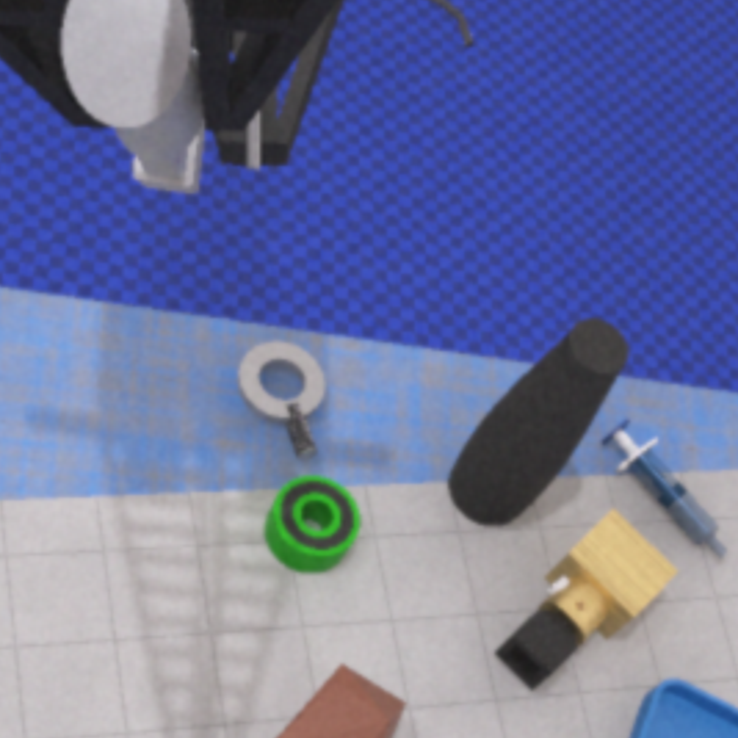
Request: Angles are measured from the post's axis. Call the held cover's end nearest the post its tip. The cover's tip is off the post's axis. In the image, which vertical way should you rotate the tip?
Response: Up

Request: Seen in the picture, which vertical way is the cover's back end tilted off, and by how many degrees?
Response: Up, 7°

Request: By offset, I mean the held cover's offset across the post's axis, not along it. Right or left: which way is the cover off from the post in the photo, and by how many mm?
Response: Left, 10.3 mm

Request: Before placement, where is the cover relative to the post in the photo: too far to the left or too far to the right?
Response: It's too far to the left.

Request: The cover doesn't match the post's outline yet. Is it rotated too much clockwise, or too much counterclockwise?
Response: It's rotated too much clockwise.

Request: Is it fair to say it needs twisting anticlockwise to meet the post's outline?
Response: Yes

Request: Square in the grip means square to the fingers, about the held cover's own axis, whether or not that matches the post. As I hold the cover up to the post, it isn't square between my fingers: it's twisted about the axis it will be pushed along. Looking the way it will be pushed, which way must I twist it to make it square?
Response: Counterclockwise
